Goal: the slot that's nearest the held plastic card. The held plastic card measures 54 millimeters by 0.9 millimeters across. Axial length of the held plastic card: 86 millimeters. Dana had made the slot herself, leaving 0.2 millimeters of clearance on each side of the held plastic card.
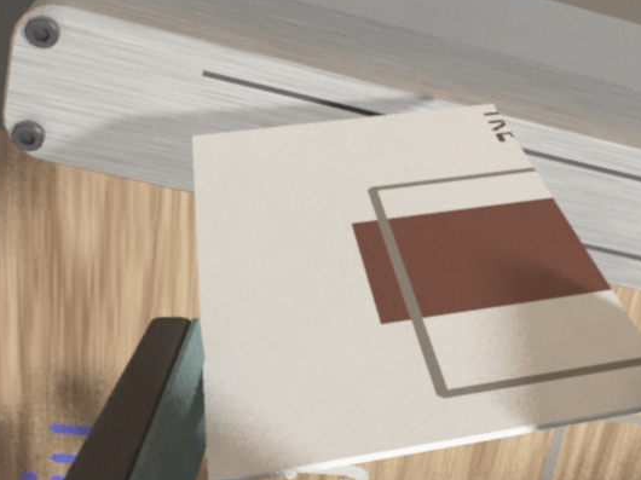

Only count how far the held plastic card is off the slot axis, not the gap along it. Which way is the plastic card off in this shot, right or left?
It's off to the right.
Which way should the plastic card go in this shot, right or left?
It should go left.
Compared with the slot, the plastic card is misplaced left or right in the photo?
Right
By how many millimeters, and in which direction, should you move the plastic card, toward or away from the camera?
4.9 mm away from the camera
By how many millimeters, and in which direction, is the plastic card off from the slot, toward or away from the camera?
4.9 mm toward the camera
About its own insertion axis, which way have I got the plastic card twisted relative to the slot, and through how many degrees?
Counterclockwise, through 18 degrees.
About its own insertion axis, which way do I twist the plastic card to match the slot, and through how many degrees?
Clockwise, through 18 degrees.
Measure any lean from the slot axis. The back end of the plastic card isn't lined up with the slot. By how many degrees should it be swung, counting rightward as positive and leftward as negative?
-9°
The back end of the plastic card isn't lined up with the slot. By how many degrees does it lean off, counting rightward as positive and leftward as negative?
+9°
